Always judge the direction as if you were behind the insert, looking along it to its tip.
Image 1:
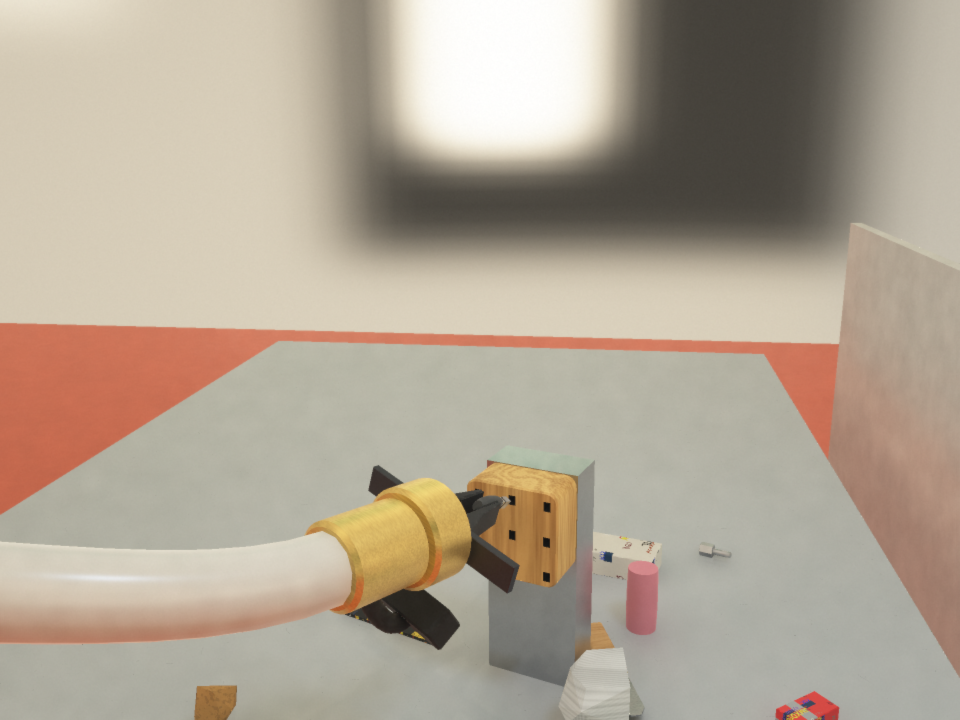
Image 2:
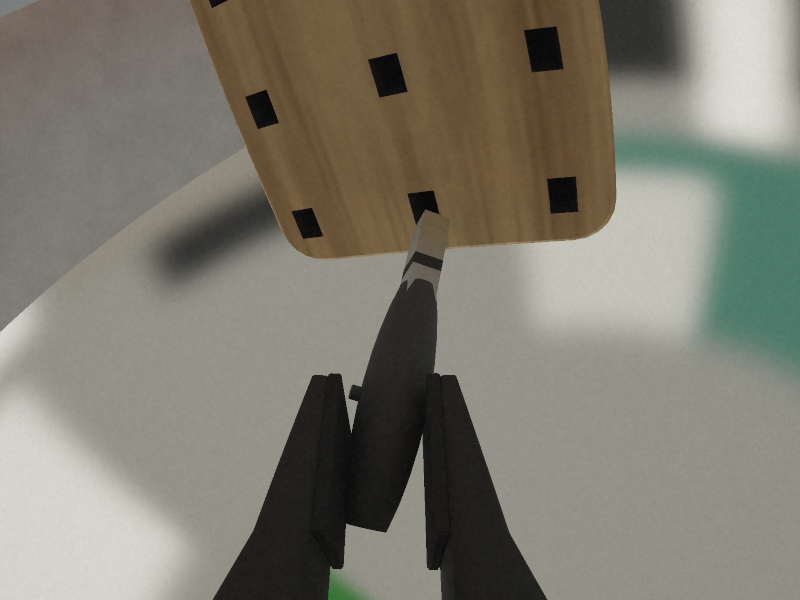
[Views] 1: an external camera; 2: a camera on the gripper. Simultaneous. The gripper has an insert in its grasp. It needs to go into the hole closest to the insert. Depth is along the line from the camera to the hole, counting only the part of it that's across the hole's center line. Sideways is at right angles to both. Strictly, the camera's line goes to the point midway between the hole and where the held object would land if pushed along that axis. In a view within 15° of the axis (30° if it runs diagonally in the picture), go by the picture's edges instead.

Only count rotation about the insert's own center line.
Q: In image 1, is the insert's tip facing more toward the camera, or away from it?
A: away

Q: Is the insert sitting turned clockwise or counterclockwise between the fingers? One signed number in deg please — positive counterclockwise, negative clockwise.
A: -17
